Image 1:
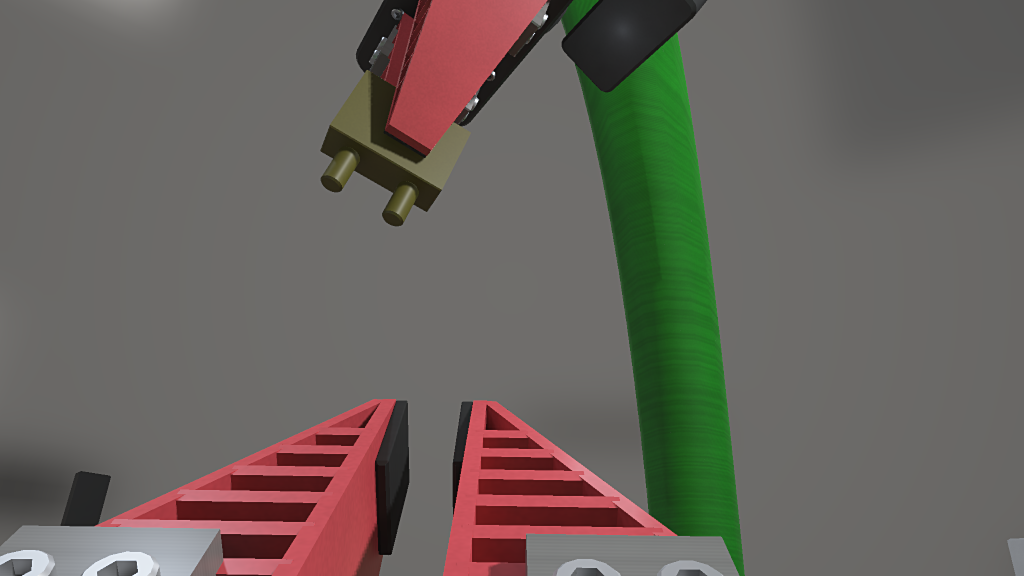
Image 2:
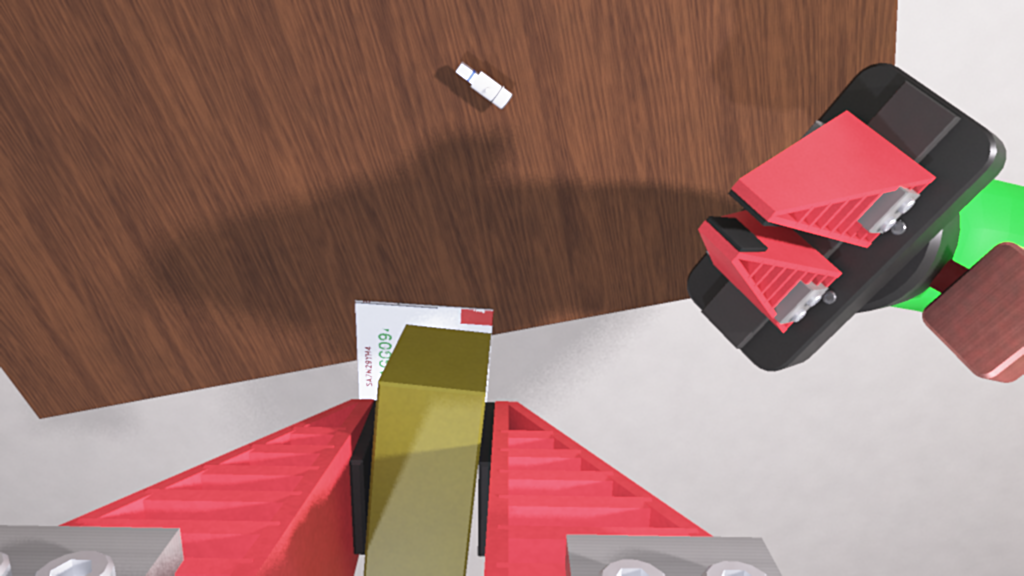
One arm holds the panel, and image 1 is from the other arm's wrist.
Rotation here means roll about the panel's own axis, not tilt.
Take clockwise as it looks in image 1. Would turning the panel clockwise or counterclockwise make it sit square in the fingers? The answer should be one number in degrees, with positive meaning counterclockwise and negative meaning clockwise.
-5
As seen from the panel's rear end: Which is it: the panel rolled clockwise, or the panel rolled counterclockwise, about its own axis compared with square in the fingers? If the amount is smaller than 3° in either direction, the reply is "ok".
Clockwise
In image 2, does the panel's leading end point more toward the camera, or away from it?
Away
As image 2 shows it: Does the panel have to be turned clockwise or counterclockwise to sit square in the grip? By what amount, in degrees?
5° counterclockwise
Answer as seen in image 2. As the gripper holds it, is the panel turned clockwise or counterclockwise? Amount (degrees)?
5° clockwise
